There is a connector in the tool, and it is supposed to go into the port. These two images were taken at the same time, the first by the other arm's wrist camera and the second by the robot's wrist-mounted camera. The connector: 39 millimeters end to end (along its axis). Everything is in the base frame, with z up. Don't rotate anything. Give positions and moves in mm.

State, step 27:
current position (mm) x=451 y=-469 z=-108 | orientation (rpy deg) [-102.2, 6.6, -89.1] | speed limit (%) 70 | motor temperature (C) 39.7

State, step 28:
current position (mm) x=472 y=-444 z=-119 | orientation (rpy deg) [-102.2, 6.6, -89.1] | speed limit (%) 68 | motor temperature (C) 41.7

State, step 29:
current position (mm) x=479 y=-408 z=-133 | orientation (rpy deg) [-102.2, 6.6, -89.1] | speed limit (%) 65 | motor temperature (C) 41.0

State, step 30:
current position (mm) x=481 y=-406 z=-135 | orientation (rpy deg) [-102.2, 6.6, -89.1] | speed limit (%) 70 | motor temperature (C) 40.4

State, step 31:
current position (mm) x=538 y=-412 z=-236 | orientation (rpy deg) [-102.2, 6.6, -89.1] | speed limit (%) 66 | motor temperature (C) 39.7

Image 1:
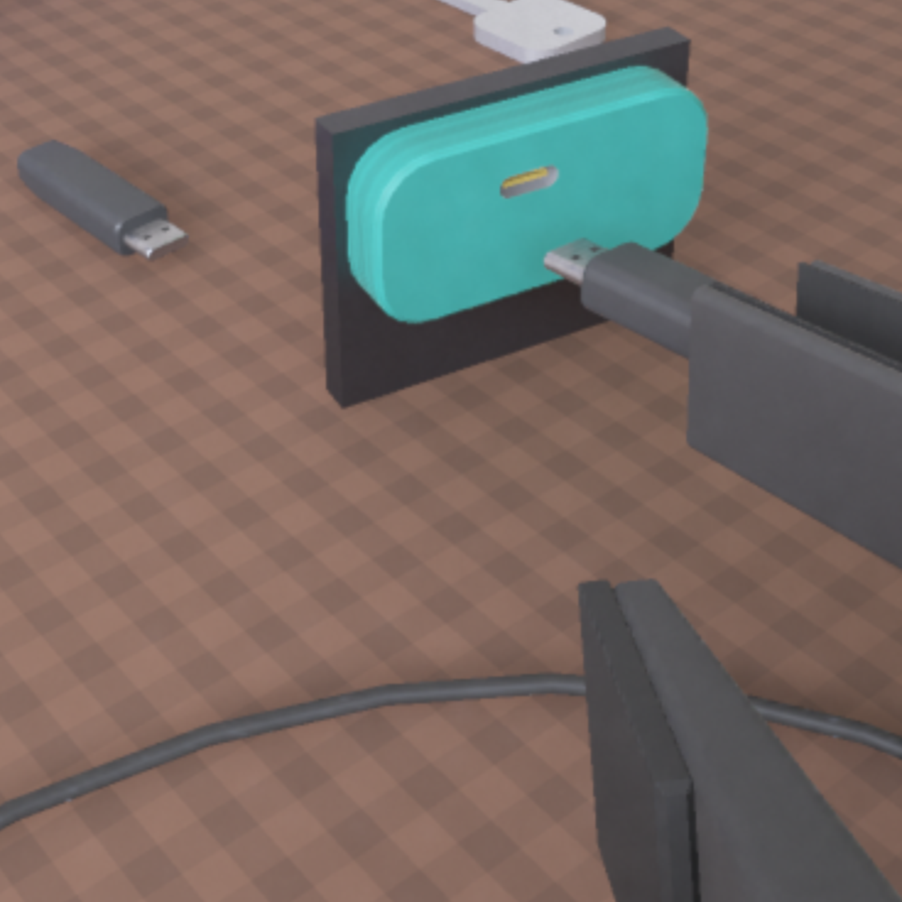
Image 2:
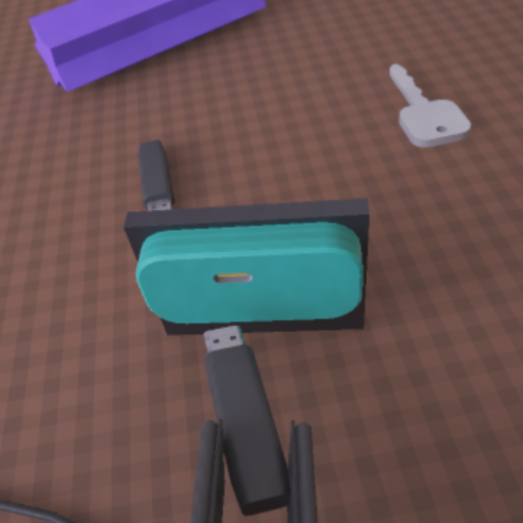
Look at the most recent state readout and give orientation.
[-102.2, 6.6, -89.1]
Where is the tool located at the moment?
x=538 y=-412 z=-236
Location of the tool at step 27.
x=451 y=-469 z=-108
